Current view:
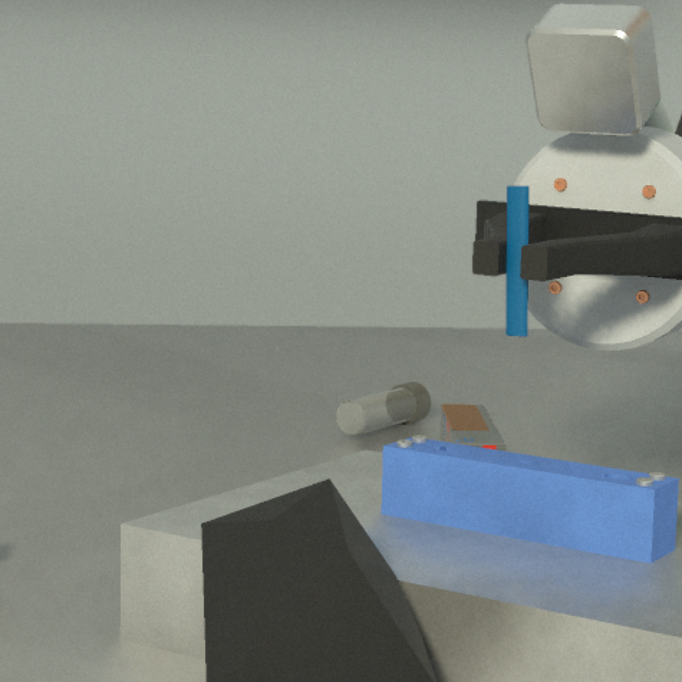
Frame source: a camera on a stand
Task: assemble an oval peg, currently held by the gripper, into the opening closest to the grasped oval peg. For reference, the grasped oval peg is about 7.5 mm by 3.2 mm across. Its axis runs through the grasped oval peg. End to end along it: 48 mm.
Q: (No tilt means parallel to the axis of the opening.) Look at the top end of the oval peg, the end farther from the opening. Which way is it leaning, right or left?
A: Left
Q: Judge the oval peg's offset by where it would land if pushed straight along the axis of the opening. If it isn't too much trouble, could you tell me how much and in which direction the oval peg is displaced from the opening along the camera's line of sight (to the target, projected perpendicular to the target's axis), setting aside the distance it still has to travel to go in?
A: 4 mm away from the camera
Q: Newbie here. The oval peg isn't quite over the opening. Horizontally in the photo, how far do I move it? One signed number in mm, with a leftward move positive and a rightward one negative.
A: -5 mm
